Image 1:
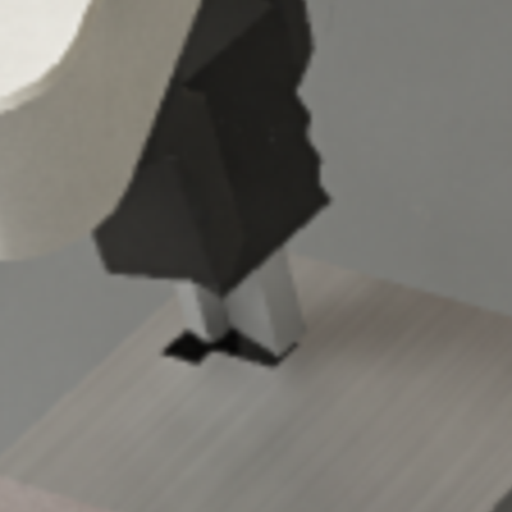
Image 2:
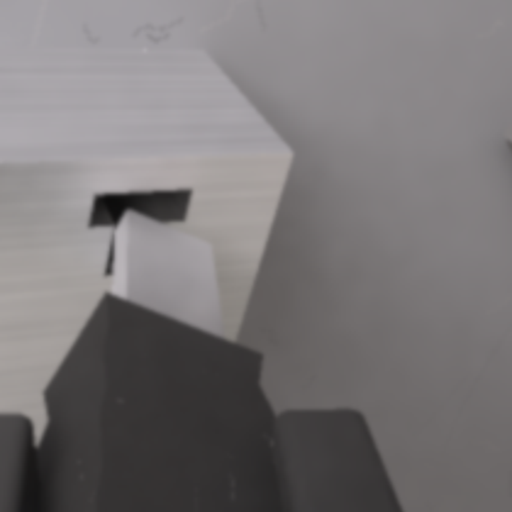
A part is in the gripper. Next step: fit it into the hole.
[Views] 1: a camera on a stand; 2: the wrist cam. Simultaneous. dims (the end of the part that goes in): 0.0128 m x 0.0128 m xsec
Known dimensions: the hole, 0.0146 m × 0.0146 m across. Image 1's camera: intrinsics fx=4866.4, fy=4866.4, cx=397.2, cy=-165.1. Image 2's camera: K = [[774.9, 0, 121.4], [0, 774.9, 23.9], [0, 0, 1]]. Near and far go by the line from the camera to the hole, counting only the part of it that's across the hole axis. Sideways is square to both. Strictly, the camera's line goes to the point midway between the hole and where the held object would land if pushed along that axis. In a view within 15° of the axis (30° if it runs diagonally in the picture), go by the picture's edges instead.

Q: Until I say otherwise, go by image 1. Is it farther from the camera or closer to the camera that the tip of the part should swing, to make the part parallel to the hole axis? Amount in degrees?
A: closer, 16 deg
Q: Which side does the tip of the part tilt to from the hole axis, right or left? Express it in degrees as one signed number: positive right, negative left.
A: 10
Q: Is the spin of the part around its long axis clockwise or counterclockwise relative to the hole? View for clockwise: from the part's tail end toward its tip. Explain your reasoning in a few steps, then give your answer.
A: Across its tip, its midline runs from (225, 352) to (290, 293)
Matched to the hole, that would run from (236, 357) to (280, 288)
So it's rolled about 16° clockwise
Answer: clockwise
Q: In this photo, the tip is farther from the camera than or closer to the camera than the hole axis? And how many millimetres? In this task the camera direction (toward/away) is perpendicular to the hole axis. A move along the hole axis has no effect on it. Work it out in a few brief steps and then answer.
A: Image 1: tip at (258, 323), hole at (237, 341)
Image 2: tip at (148, 258), hole at (135, 233)
Let g be the gap along the axis, d the offset away from image 1's camera, and s the offset to the right in image 1
s ≈ 2.7 mm
In image 1 it looks 2.2 mm out along the axis: 0.84 g + 0.54 d = 2.2
In image 2 it looks 0.2 mm across the axis (right is positive): 1.0 d - 0.01 s = 0.2
Solving: g = 2.5 mm, d = 0.2 mm
Answer: farther, 0.2 mm
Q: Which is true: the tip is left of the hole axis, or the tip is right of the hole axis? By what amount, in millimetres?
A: right, 2.7 mm
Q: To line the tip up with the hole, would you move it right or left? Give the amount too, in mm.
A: left, 2.7 mm
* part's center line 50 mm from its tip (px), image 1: (186, 57)
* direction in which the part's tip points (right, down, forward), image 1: [0.16, 0.72, 0.68]
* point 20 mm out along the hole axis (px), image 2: (189, 344)
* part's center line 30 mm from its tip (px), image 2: (153, 450)
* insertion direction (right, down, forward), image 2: [-0.31, -0.43, 0.85]
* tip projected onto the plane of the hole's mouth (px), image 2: (142, 245)
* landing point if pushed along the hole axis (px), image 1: (258, 340)
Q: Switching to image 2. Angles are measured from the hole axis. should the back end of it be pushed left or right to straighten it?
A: right
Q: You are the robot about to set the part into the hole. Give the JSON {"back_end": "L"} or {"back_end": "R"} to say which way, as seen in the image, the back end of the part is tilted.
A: {"back_end": "L"}
